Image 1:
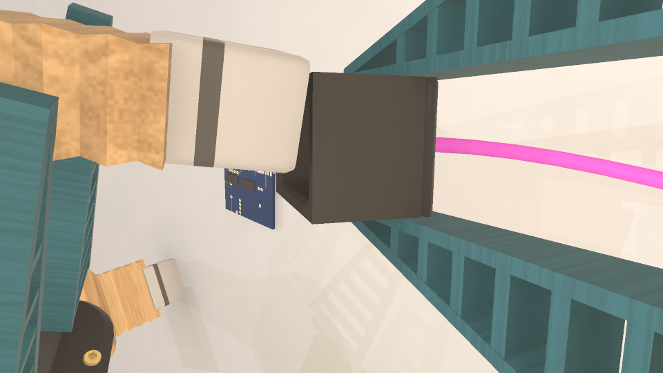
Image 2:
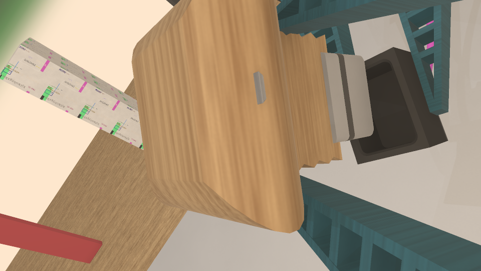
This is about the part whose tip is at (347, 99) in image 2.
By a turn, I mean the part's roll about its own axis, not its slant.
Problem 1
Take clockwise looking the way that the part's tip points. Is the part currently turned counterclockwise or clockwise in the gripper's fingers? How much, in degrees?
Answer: Counterclockwise, 13°
